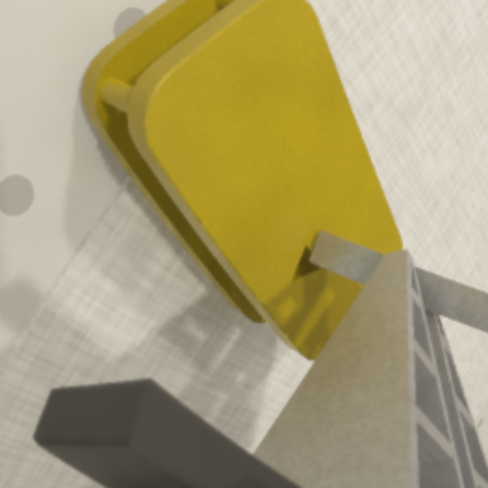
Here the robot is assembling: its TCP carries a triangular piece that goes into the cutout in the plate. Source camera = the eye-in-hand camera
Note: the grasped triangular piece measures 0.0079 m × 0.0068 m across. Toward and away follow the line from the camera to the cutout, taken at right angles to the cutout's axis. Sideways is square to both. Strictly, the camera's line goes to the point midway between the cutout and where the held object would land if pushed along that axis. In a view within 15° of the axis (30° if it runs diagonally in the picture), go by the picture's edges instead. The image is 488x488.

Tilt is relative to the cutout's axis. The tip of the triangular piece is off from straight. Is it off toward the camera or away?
toward
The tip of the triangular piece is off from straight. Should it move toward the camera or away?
away
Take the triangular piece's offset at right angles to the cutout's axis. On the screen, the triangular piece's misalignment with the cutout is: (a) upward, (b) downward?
(a) upward
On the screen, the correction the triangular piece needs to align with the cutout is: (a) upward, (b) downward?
(b) downward
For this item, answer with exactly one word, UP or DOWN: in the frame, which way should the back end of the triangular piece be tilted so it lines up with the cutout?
DOWN
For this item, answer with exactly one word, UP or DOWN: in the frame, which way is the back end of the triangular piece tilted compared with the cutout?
UP
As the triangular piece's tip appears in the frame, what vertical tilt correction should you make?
Tip tilted up
